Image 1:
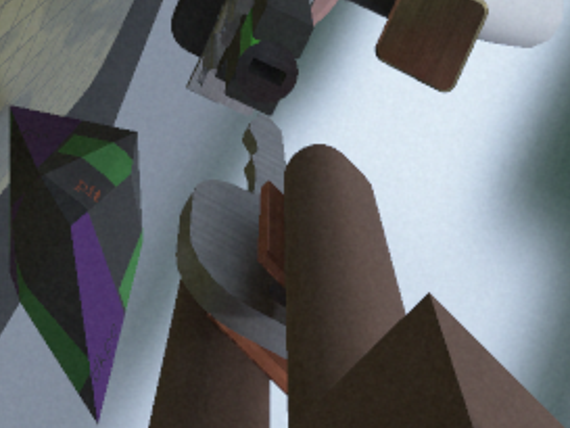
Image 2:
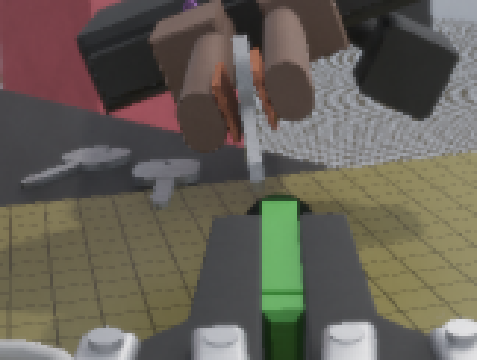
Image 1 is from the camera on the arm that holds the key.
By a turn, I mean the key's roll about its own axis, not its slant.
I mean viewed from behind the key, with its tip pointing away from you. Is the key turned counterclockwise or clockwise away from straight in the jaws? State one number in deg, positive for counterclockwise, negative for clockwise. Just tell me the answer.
14
